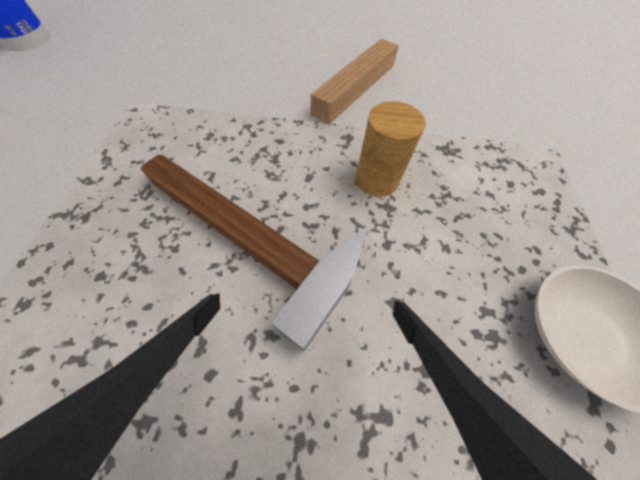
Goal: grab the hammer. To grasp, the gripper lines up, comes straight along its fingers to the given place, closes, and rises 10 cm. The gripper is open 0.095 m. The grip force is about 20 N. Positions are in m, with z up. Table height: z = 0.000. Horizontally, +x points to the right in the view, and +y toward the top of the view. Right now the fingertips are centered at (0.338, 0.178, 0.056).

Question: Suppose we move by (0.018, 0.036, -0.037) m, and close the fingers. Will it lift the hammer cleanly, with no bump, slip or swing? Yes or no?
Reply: No

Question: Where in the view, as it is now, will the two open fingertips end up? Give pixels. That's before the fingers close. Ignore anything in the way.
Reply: (269, 265) and (396, 270)

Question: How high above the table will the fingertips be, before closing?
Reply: 0.019 m
